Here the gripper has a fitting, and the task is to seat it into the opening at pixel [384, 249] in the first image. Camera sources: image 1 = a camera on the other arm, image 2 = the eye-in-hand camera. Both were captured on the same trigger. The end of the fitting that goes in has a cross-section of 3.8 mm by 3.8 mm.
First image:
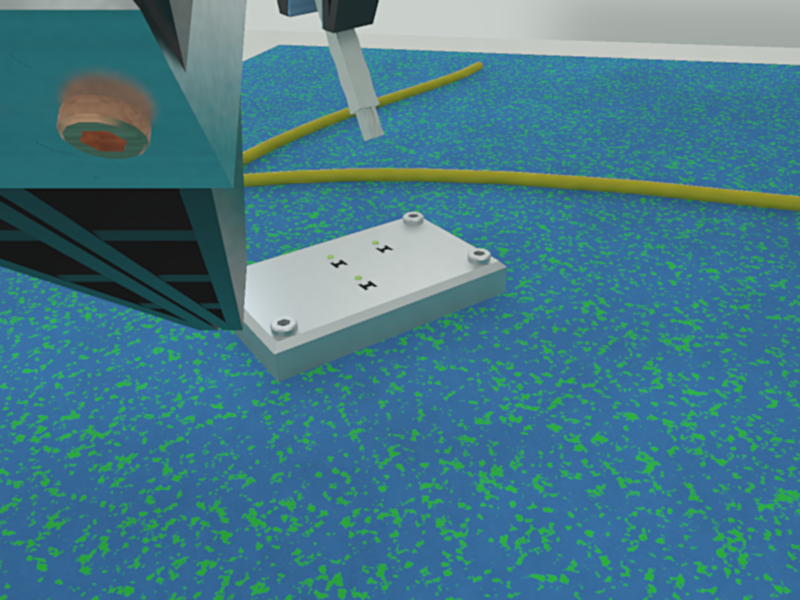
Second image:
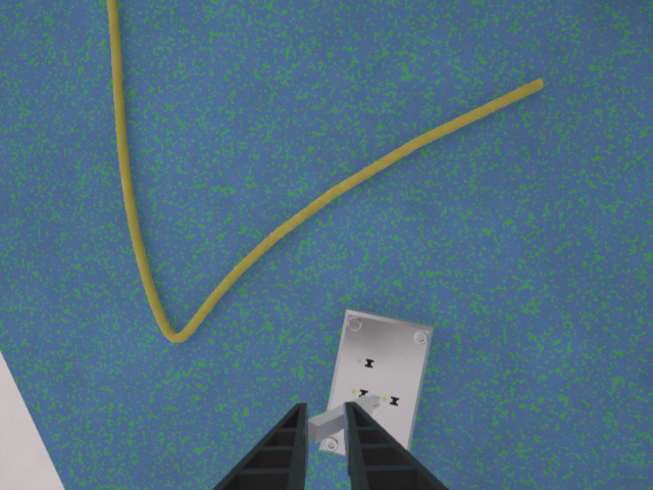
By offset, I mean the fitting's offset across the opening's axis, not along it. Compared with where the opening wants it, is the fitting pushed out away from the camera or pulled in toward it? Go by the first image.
Pulled in
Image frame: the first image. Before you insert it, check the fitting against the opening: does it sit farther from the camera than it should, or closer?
Closer
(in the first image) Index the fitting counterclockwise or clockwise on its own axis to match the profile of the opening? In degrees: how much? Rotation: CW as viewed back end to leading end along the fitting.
Hard to tell from this view: probably between 19° clockwise and 12° counterclockwise. A closer look or another angle would help.
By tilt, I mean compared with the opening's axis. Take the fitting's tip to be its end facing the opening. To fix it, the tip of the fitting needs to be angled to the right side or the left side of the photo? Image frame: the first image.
It needs to be angled to the left side.
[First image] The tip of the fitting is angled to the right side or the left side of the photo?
It is angled to the right side.
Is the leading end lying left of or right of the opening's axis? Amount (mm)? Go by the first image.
2 mm left
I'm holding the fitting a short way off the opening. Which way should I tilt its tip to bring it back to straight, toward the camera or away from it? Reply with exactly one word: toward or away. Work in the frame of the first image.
away
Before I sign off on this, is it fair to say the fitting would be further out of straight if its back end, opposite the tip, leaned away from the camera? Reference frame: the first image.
Yes
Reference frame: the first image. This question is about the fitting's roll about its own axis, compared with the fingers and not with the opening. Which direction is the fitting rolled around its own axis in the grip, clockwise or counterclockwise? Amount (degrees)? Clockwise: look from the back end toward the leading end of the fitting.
Can't tell exactly from this view: somewhere between 20° clockwise and 10° counterclockwise. I'd look again from closer, or from another side.
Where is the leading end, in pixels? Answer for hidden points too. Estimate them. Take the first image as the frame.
(374, 137)
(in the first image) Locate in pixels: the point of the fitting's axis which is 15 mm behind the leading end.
(355, 79)
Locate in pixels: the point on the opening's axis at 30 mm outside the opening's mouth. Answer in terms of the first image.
(380, 147)
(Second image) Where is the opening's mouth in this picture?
(369, 363)
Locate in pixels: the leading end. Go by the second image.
(376, 400)
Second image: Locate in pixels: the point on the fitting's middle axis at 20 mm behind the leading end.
(350, 412)
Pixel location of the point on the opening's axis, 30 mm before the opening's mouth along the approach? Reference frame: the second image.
(367, 382)
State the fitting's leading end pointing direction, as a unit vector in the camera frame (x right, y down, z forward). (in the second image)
[0.57, 0.06, 0.82]
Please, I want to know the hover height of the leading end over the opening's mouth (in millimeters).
35
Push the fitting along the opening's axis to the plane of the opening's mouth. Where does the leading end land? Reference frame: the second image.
(377, 375)
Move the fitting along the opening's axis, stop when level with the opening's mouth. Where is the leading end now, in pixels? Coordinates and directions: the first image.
(379, 259)
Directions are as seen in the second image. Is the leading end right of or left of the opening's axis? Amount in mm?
4 mm right
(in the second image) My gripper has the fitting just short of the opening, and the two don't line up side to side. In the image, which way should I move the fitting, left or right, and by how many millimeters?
Left, 4 mm
